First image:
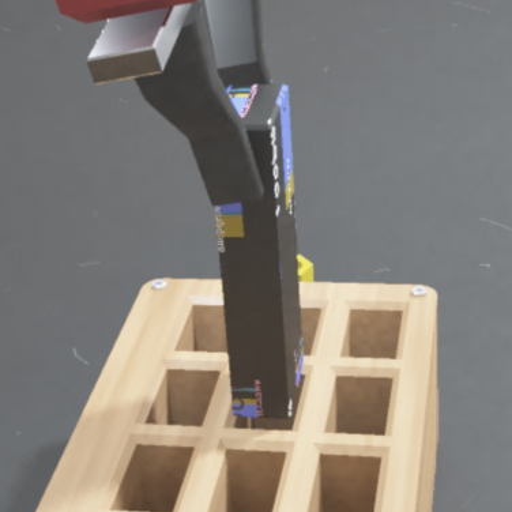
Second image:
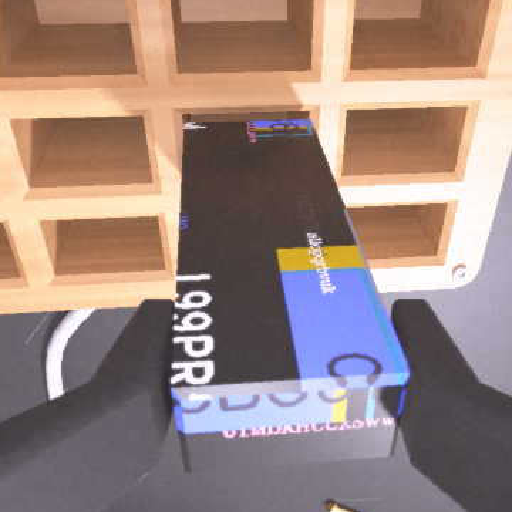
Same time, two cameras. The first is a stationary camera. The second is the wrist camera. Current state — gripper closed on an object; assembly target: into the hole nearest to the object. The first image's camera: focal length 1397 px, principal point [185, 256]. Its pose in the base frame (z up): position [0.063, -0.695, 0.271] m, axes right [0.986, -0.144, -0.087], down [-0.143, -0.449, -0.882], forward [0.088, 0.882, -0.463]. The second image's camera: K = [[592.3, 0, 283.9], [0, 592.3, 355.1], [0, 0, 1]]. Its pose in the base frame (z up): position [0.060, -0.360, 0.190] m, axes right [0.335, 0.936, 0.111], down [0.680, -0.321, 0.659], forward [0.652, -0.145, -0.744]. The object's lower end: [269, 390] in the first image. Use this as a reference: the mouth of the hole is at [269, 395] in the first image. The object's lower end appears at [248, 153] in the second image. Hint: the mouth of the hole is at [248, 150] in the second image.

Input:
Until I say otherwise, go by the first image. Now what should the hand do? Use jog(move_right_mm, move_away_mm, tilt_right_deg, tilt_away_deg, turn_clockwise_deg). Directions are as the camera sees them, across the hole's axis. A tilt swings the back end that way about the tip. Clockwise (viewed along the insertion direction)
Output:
jog(0.0, -0.1, 0, 0, 0)
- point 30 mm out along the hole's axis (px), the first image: [263, 302]
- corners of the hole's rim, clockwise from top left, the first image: [249, 366], [305, 368], [291, 426], [231, 424]
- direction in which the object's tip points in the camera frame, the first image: [0.09, 0.88, 0.46]
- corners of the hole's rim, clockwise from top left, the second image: [181, 117], [311, 113], [308, 181], [188, 185]
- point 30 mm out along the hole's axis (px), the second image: [258, 212]
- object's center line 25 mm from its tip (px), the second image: [256, 203]
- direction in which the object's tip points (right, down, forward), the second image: [-0.11, -0.66, 0.75]
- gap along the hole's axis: 2 mm
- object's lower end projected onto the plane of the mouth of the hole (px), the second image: [248, 150]
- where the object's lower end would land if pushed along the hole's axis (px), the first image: [269, 395]
